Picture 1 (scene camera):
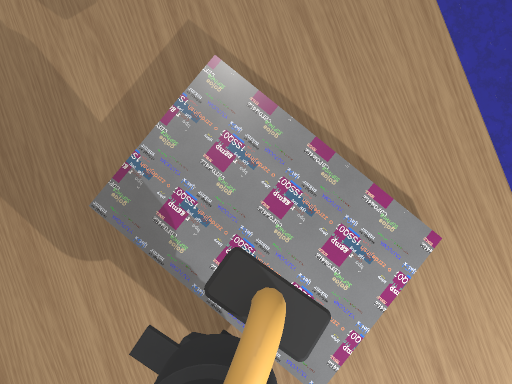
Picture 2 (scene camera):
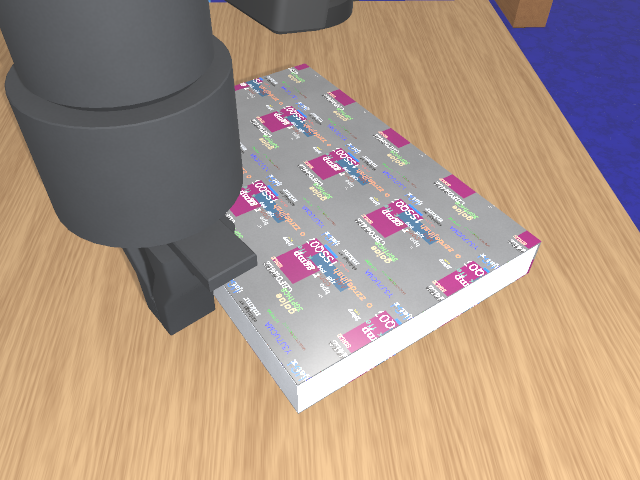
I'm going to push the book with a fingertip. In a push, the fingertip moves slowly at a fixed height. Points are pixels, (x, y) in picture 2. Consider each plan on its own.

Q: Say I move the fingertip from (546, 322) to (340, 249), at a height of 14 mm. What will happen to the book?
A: It slides, and turns clockwise by about 5° (seen from above).

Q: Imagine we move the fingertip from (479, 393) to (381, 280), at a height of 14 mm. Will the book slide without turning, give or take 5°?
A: Yes

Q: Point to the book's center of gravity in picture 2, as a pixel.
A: (302, 194)

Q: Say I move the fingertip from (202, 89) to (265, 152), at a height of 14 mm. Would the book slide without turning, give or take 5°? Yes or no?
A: Yes

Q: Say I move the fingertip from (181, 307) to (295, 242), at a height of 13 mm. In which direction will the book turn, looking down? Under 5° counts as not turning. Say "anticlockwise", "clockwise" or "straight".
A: anticlockwise

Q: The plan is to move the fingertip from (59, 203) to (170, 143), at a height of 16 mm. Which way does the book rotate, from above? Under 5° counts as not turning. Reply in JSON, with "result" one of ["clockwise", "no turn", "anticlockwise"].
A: {"result": "clockwise"}

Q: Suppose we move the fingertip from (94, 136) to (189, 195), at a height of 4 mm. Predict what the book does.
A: It slides, and turns counterclockwise by about 10° (seen from above).

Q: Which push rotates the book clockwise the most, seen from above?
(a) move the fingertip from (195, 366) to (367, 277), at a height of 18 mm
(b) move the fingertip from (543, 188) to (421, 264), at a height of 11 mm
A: (b)

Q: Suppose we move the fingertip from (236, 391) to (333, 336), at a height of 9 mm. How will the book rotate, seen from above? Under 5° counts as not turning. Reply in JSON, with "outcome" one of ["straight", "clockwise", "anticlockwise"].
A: {"outcome": "anticlockwise"}
